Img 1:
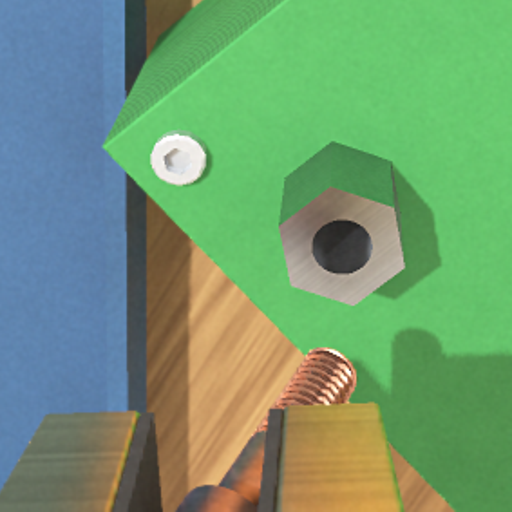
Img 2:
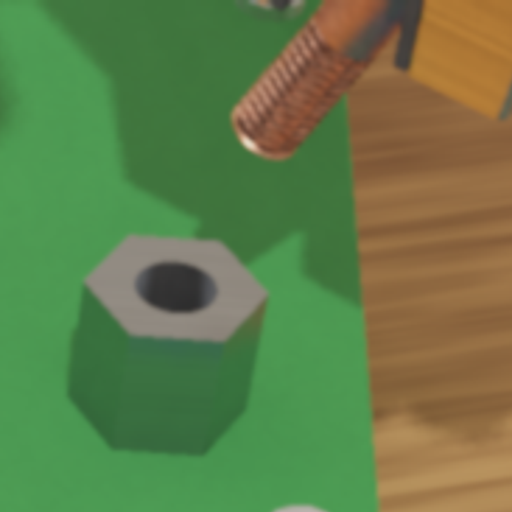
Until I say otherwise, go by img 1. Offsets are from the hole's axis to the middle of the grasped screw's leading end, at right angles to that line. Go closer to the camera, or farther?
Closer.

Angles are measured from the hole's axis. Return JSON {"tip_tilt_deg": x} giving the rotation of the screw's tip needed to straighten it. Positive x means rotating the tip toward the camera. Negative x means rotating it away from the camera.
{"tip_tilt_deg": -8}

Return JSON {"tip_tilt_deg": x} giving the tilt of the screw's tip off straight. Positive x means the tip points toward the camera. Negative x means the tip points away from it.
{"tip_tilt_deg": 8}

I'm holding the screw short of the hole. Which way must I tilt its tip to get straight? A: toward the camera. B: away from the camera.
B

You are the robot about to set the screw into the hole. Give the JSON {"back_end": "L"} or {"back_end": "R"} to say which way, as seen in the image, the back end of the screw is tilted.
{"back_end": "L"}

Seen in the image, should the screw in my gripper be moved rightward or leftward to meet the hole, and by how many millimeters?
Rightward, 0.6 mm

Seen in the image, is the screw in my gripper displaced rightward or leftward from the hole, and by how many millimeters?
Leftward, 0.6 mm
